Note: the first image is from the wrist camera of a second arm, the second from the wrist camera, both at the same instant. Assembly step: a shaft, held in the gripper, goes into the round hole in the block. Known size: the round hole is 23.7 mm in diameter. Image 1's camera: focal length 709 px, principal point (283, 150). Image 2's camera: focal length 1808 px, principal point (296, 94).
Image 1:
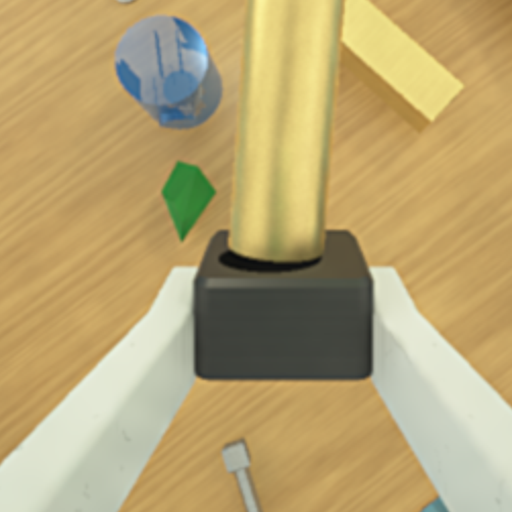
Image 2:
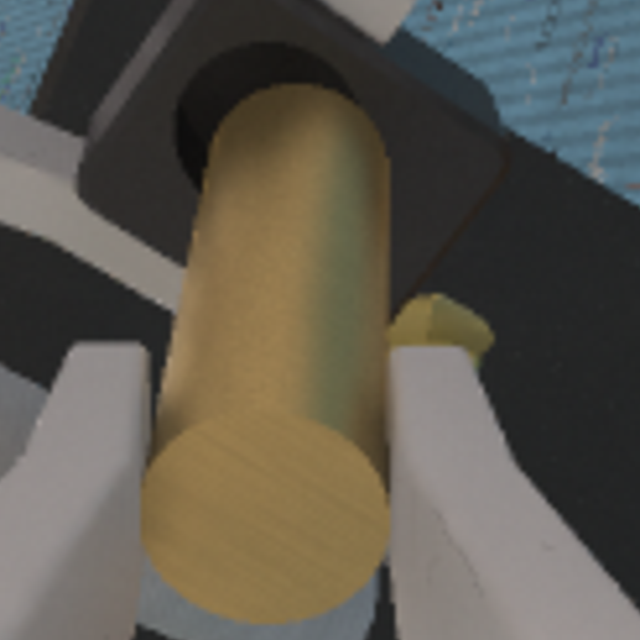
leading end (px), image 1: (276, 246)
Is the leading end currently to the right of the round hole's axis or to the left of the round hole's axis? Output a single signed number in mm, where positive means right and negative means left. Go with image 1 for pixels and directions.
1.5
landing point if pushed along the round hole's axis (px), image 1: (276, 251)
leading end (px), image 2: (297, 166)
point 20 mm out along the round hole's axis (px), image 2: (266, 192)
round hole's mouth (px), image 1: (269, 257)
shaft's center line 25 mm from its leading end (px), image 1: (284, 142)
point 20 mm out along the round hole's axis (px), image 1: (269, 171)
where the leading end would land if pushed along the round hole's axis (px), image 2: (297, 163)
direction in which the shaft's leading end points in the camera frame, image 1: [-0.08, 0.99, 0.14]
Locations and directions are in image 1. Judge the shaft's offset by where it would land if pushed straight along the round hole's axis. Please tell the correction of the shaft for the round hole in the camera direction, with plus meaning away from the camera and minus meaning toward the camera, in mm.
-5.6 mm
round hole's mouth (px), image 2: (267, 131)
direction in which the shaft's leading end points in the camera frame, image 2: [0.04, -0.38, 0.92]
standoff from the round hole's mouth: 1.0 mm
